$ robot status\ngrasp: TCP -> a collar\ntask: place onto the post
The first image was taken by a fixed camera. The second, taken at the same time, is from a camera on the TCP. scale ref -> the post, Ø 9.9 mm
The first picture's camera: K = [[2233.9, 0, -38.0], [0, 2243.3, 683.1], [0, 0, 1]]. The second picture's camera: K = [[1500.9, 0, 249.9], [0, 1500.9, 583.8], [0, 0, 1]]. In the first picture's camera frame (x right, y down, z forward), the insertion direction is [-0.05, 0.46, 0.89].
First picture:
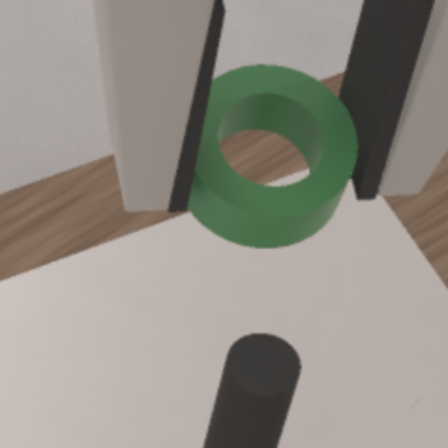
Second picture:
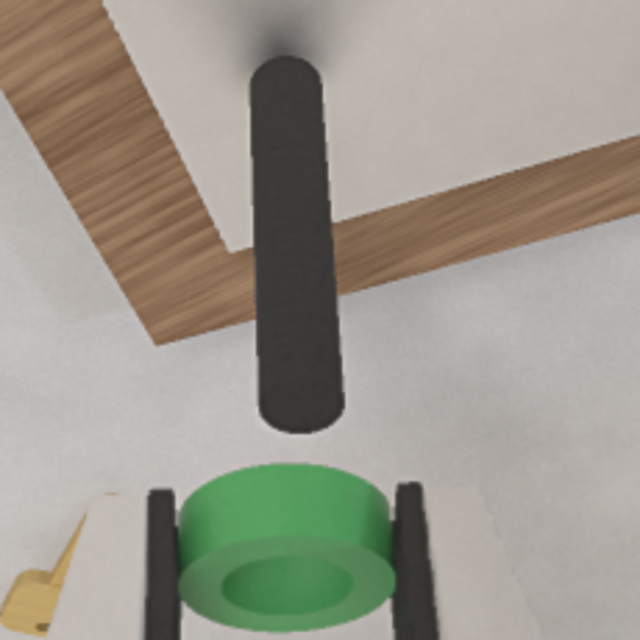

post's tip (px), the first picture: [263, 363]
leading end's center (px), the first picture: [258, 174]
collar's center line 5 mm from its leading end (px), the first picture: [266, 152]
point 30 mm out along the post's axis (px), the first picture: [306, 215]
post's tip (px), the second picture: [301, 406]
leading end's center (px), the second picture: [284, 516]
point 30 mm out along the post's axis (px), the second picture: [312, 625]
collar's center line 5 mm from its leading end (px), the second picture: [286, 561]
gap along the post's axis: 24.3 mm
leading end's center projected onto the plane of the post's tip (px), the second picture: [277, 337]
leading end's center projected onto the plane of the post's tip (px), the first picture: [228, 296]
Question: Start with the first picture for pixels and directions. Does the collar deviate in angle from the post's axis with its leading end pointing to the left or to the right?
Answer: left
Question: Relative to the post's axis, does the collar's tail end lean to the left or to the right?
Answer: right
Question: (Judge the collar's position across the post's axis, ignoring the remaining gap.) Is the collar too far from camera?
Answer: Yes
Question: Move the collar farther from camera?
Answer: No
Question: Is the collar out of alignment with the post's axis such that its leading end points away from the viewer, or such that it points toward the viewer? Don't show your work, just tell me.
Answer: away
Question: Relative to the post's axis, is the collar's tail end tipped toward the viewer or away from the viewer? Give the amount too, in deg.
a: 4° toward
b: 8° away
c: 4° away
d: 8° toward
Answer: d
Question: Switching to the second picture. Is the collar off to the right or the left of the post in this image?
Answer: The left
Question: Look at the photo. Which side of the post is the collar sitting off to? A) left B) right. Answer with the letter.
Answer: A
